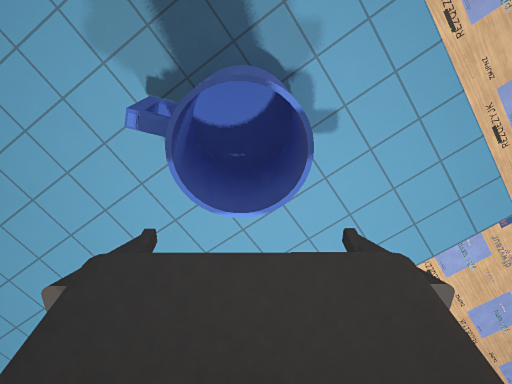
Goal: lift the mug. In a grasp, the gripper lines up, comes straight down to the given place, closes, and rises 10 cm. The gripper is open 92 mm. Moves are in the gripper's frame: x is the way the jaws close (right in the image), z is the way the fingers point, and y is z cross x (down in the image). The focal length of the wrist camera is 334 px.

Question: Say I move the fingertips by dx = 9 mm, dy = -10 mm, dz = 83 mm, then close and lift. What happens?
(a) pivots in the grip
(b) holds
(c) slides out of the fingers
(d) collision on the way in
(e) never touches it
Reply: d

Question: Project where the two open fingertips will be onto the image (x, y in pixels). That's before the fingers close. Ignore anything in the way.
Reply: [198, 162] and [327, 162]

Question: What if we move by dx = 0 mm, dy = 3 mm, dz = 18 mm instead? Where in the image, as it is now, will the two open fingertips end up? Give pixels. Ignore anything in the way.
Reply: [166, 222] and [333, 222]

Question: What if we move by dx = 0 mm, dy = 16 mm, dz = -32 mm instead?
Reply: [142, 306] and [357, 305]
